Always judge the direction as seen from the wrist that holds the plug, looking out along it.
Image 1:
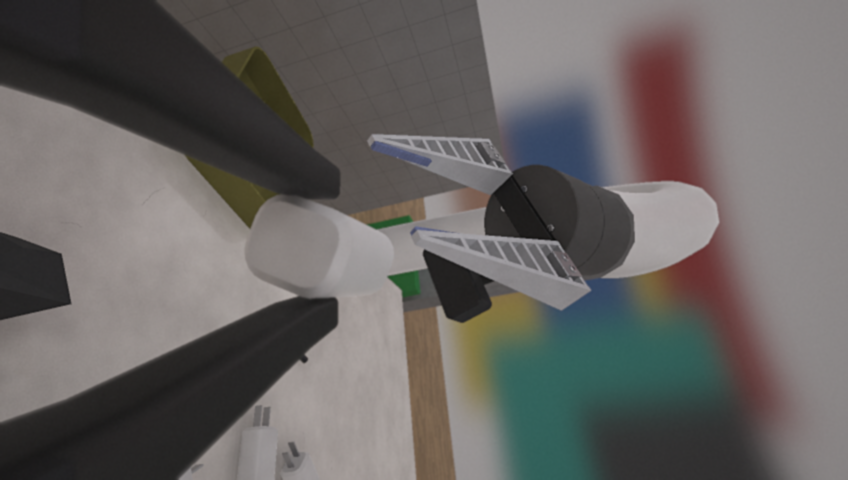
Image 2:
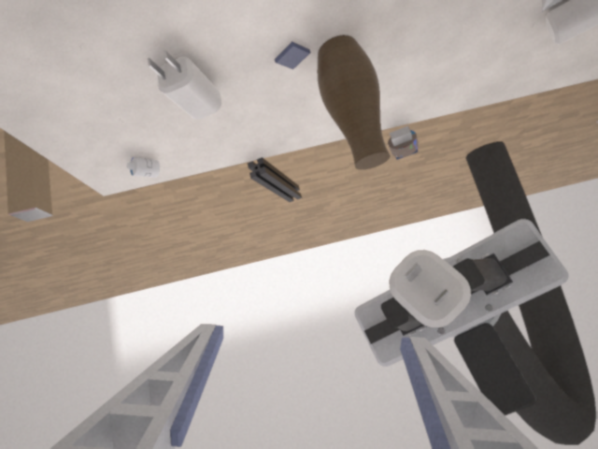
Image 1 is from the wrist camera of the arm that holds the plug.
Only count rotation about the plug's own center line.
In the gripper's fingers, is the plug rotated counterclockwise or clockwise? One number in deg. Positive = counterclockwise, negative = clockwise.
-19
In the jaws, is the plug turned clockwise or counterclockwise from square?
Clockwise
